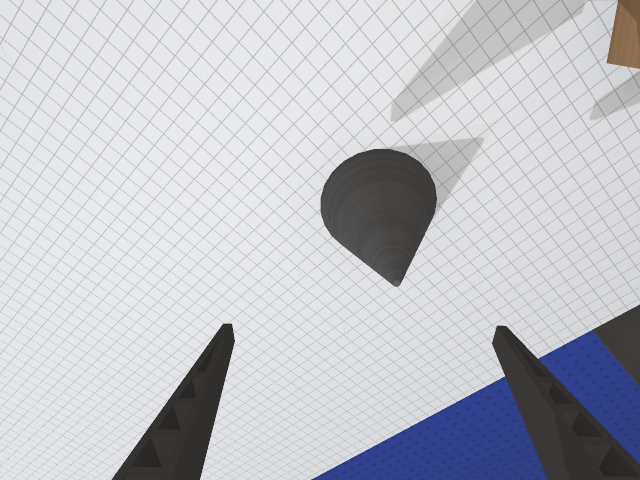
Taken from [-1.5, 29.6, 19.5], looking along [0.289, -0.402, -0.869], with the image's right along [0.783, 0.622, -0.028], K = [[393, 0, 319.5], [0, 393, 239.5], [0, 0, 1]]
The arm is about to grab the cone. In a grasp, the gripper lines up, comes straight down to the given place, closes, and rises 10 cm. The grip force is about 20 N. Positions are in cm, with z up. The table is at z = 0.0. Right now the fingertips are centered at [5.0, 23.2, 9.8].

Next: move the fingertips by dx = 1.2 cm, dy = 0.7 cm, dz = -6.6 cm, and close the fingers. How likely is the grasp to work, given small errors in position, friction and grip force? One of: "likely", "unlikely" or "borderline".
likely

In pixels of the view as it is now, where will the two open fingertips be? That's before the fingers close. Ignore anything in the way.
[292, 238] and [472, 238]

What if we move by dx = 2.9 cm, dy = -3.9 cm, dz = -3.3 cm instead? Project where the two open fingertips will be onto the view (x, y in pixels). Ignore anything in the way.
[257, 361] and [442, 363]

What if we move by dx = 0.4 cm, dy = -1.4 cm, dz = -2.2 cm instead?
[235, 318] and [452, 319]

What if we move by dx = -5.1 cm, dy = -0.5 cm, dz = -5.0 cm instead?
[148, 193] and [357, 193]

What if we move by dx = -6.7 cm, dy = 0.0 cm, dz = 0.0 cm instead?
[31, 217] and [334, 217]

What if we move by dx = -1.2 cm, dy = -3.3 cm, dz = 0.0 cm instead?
[154, 369] and [395, 372]

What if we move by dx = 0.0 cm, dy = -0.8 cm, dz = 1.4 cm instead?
[209, 378] and [489, 382]

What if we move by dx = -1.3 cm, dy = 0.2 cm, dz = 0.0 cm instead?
[203, 309] and [473, 311]
